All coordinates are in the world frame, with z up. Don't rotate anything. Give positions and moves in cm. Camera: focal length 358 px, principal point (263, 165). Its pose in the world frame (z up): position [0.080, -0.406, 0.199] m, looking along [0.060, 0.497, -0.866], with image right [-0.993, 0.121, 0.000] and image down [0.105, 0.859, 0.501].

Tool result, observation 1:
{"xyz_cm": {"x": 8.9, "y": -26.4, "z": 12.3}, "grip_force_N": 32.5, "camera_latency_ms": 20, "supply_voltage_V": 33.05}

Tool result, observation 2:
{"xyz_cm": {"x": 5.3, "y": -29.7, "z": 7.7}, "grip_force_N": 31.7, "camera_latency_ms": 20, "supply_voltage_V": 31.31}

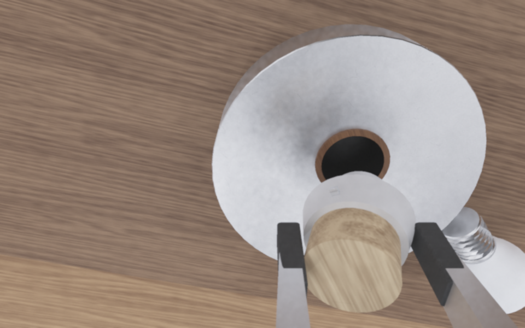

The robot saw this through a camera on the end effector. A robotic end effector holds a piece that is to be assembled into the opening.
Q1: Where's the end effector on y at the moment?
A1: -29.7
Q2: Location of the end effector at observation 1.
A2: {"x": 8.9, "y": -26.4, "z": 12.3}
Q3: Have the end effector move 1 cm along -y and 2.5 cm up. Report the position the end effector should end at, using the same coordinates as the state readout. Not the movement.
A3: {"x": 5.3, "y": -30.7, "z": 10.2}
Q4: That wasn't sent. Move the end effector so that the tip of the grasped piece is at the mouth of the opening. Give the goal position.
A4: {"x": 5.4, "y": -30.7, "z": 6.2}
